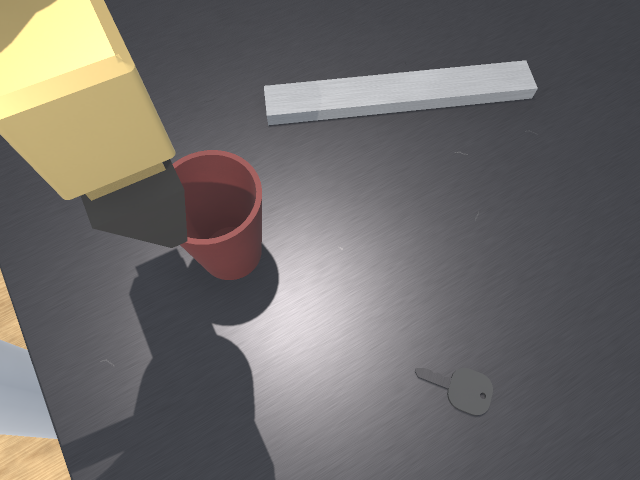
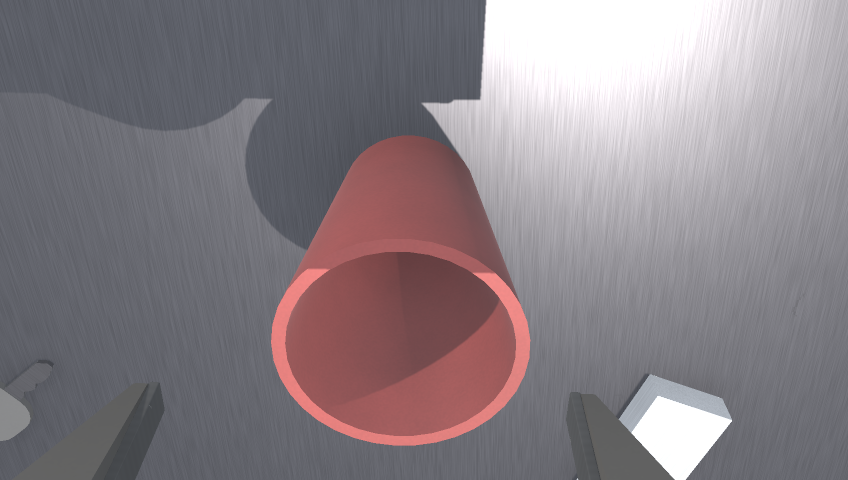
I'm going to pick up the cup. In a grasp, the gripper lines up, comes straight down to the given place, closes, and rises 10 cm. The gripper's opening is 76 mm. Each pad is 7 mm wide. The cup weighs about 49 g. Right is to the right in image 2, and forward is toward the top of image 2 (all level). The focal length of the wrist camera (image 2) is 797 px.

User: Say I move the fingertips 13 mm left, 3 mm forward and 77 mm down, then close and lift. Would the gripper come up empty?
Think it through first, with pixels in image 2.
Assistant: Open fingertips: (198, 194) and (480, 201)
Their height above the table: 52 mm
Way in: a finger hits the cup at (492, 275).
Answer: Yes

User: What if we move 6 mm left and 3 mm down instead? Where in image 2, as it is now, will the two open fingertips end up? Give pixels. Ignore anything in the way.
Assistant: (138, 384) and (535, 393)

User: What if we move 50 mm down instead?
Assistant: (223, 257) and (537, 265)

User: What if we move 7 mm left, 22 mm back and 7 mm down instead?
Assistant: (155, 451) and (517, 460)
